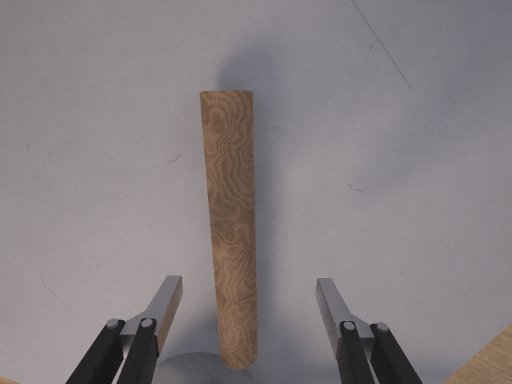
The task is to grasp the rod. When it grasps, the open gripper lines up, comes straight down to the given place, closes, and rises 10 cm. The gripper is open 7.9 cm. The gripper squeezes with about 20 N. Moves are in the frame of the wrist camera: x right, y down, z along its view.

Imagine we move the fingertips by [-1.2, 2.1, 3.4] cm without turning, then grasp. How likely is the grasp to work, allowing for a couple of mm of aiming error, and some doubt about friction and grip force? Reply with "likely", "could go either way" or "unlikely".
could go either way

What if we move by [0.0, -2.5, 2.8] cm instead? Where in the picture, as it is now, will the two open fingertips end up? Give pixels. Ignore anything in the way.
[193, 235] and [306, 237]

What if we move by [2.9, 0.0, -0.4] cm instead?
[230, 287] and [366, 289]
